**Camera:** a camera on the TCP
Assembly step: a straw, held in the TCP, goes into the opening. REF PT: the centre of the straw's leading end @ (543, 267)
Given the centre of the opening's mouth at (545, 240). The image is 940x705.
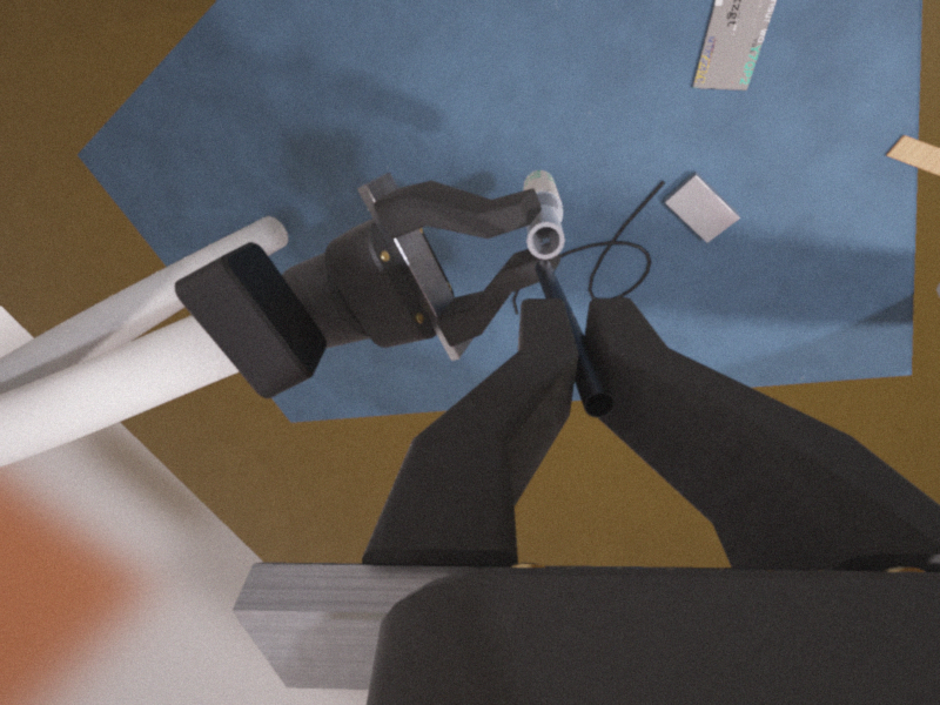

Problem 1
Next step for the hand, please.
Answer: Swing the straw's tail end 5° to the left, pivoting on its tip. Shift the straw 1.9 mm to the right and 5.3 mm toward the viewer. Then slide it straight in.
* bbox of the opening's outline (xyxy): [531, 226, 560, 254]
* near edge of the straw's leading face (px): (542, 260)
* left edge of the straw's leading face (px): (535, 269)
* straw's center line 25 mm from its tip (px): (552, 290)
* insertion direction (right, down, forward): [0.12, -0.48, 0.87]
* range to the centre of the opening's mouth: 17.8 cm
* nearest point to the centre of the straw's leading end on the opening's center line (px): (547, 252)
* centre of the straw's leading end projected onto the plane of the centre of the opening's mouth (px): (542, 254)
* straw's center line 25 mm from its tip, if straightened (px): (545, 292)
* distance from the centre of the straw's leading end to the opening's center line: 5.6 mm
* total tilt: 5°
